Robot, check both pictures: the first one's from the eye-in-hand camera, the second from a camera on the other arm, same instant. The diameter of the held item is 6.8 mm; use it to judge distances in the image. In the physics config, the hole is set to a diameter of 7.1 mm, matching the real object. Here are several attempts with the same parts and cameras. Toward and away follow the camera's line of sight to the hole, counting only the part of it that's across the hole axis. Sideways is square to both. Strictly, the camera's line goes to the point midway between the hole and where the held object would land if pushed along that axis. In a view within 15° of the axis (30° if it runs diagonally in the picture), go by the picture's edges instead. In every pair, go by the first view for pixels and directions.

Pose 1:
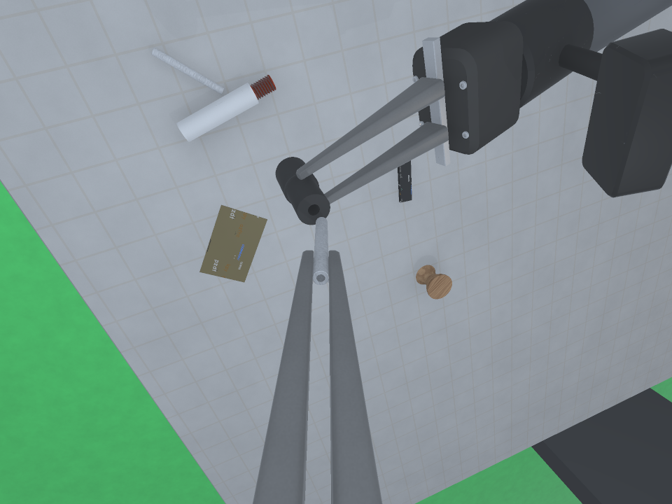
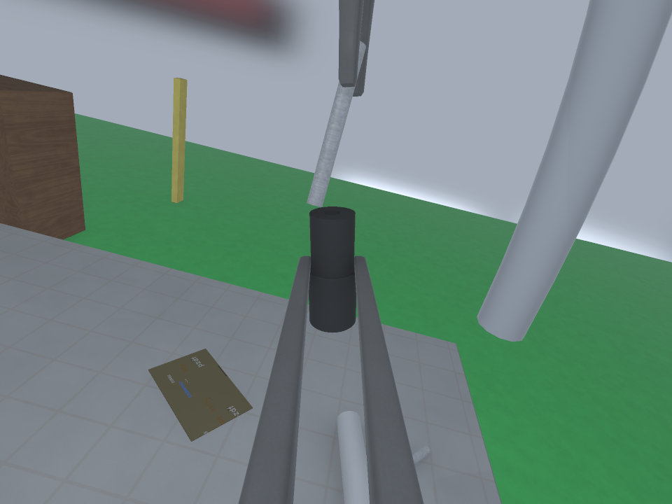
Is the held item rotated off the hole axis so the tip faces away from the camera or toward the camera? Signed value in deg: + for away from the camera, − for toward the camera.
18
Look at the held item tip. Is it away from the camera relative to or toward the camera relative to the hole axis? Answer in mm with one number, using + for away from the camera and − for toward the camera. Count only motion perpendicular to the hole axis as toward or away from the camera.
7.7

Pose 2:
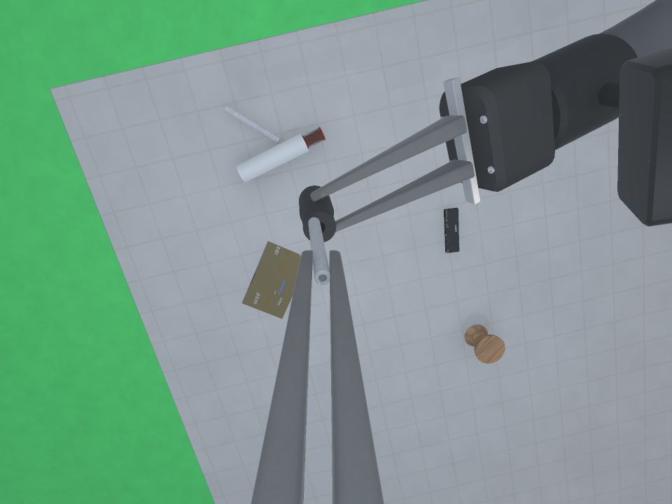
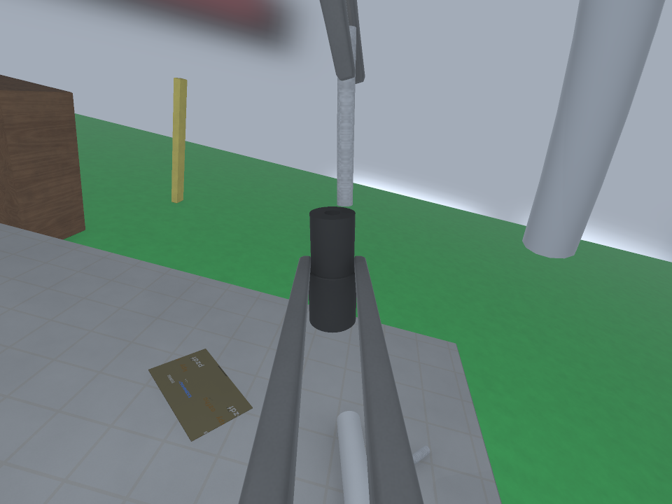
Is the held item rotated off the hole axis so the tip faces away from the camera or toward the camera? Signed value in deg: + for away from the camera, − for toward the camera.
0
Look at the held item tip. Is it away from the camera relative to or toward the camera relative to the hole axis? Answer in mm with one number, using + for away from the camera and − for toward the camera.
-4.9

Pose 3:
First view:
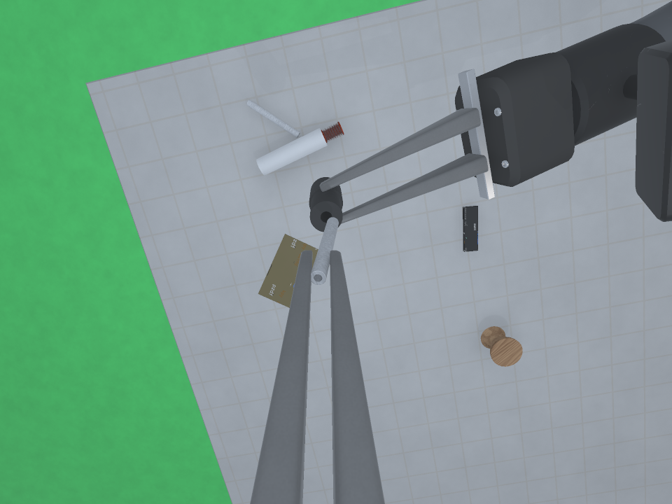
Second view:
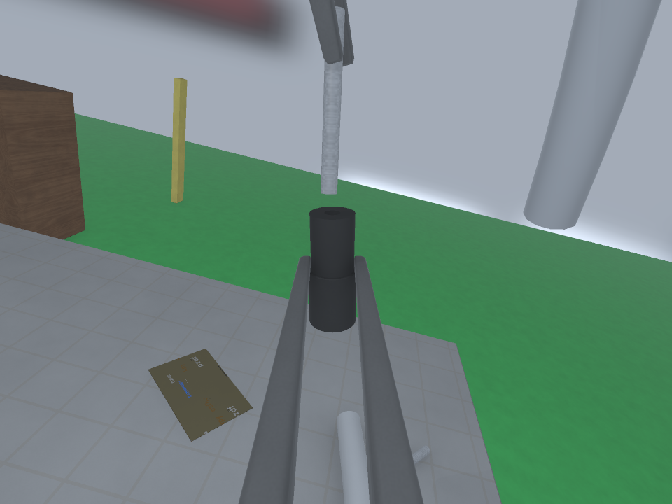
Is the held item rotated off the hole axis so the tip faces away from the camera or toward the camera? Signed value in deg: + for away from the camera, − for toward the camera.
0
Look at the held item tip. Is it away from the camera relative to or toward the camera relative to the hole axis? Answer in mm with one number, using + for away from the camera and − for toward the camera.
0.3

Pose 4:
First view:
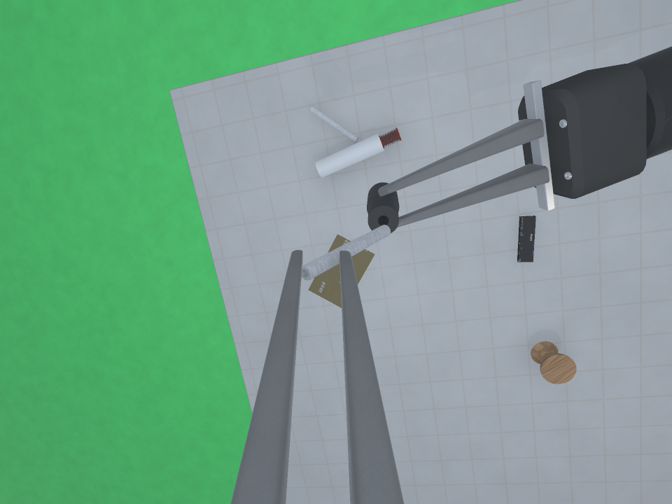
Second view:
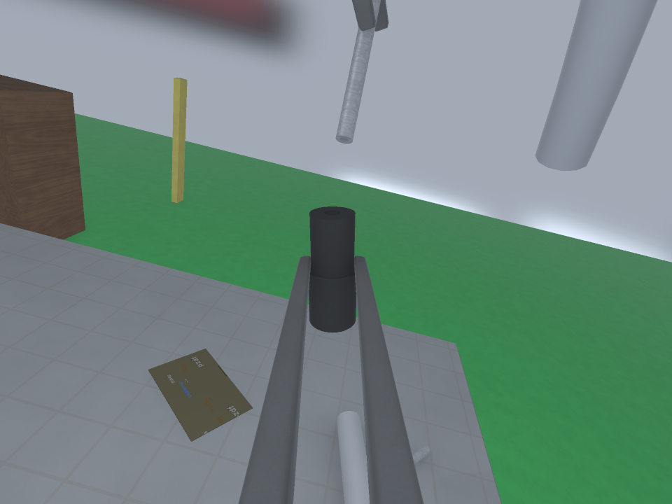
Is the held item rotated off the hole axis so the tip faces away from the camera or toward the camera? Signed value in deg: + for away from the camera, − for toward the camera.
5
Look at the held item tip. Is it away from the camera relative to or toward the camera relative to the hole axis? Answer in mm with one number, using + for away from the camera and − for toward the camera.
-5.0

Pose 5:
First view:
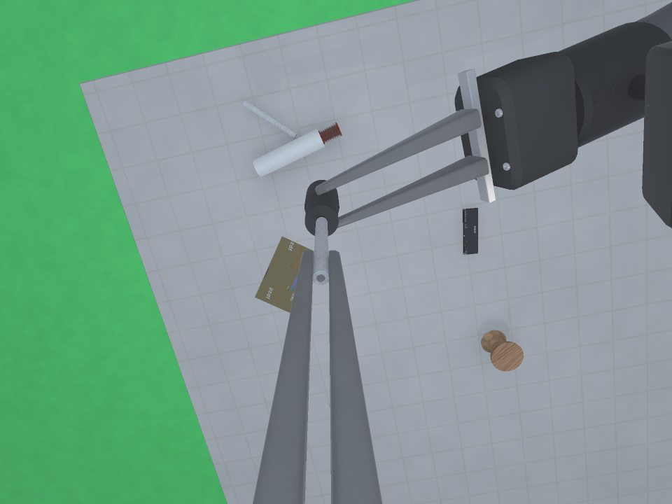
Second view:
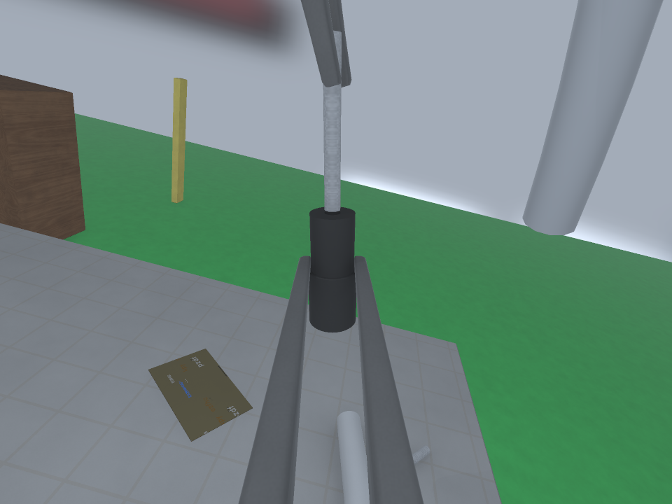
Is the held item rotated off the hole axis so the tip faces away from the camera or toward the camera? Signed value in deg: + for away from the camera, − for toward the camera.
0
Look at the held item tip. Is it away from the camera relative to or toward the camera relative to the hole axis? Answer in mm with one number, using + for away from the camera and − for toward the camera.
0.0

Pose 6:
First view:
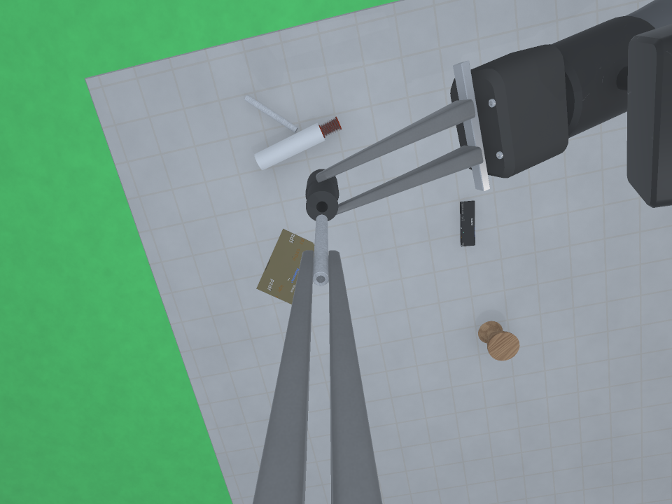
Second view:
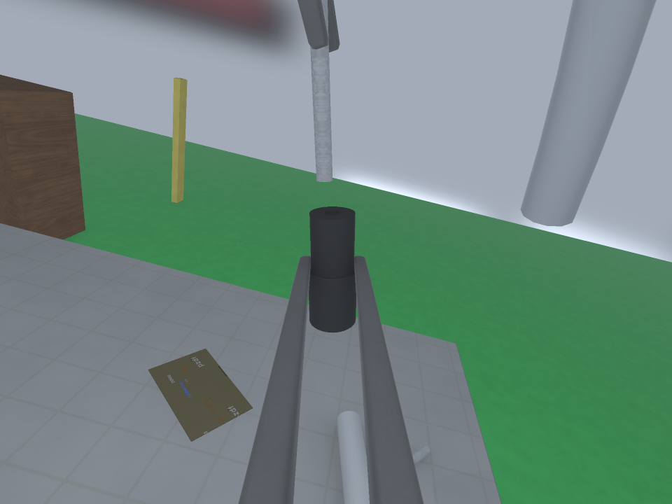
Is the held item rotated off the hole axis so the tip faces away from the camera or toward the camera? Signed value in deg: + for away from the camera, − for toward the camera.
-2
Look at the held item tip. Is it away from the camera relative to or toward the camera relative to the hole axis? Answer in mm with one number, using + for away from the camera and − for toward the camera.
3.5
